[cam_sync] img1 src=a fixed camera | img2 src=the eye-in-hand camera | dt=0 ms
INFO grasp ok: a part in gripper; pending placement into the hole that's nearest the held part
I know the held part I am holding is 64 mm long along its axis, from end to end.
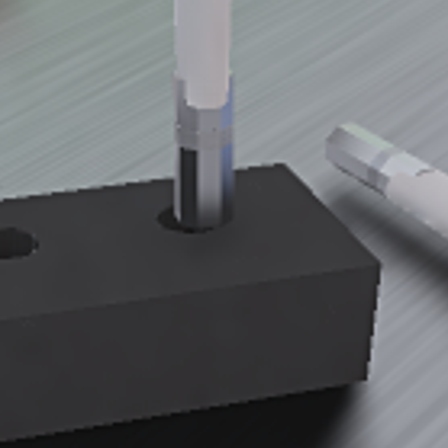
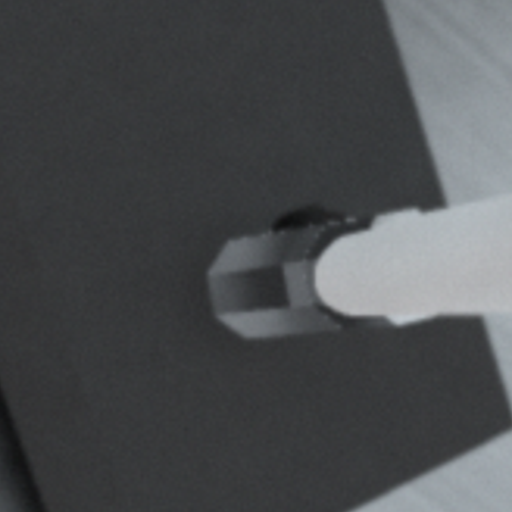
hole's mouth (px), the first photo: [188, 217]
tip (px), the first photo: [204, 218]
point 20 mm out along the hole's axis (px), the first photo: [196, 75]
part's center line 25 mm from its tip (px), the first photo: [202, 27]
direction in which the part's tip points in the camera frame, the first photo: [0.05, 0.87, 0.49]
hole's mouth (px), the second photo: [314, 260]
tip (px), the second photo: [253, 286]
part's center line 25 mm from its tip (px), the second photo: [457, 260]
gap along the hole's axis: 3 mm
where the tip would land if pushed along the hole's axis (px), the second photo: [234, 286]
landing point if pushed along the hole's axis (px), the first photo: [203, 240]
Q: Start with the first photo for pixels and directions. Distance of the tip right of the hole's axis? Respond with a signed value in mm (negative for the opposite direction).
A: +2
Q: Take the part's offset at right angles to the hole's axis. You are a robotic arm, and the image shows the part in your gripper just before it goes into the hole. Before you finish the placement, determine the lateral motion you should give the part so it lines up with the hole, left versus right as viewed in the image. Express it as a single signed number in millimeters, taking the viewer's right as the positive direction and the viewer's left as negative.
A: -2 mm
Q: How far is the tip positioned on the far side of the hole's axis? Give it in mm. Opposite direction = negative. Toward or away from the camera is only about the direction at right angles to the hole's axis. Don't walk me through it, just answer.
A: -6
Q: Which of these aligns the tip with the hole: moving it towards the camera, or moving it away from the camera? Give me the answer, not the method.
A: away
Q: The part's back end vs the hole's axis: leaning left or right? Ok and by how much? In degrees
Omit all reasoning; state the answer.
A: left, 4 degrees
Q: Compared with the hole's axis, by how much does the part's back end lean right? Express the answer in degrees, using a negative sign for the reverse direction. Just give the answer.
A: -4
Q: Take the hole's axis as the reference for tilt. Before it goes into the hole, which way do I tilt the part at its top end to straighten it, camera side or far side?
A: Camera side
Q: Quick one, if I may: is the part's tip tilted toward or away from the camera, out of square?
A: Toward
